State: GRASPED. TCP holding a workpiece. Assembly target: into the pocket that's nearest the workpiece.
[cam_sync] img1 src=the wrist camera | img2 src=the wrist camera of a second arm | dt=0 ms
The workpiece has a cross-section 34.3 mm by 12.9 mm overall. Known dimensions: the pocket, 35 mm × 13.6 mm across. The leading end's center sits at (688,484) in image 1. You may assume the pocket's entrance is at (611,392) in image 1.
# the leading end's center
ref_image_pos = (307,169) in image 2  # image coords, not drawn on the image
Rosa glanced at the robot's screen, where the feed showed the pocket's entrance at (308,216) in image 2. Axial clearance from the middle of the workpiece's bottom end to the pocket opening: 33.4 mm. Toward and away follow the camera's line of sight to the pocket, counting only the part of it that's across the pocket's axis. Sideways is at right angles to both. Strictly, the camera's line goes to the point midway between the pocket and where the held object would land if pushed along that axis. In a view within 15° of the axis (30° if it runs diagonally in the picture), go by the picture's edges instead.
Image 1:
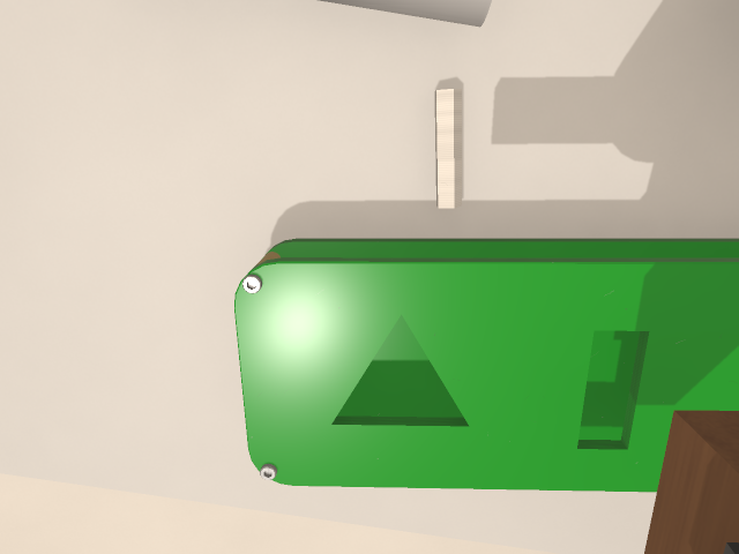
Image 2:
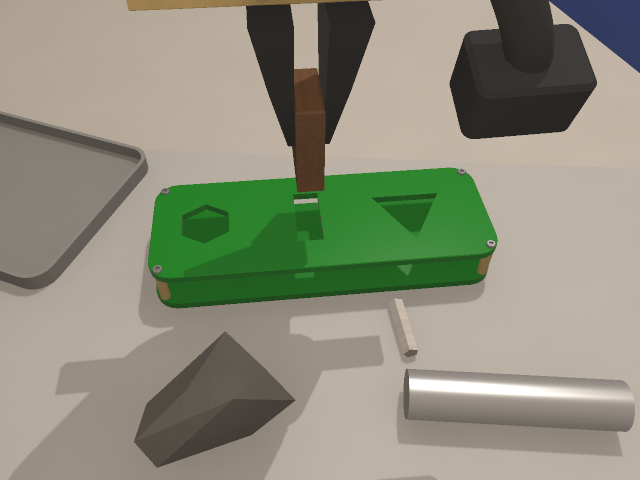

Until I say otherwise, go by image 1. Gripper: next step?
It's lined up and straight, so guide it straight in.
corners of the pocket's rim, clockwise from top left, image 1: (594,330), (649,331), (627,449), (577,448)
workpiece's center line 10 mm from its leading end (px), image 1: (723,525)
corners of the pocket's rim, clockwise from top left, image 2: (293,194), (317,192), (324,239), (298,241)
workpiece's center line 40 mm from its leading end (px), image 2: (306,101)
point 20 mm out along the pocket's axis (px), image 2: (307,189)
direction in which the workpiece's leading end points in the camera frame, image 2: [0.00, 0.67, 0.74]
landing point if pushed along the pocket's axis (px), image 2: (307,215)
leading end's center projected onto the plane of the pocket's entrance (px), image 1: (612,393)
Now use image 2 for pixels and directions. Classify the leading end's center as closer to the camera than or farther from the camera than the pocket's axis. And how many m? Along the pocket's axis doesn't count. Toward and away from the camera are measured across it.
farther, 0.0002 m
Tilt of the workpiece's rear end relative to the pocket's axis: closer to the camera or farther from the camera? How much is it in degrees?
0°
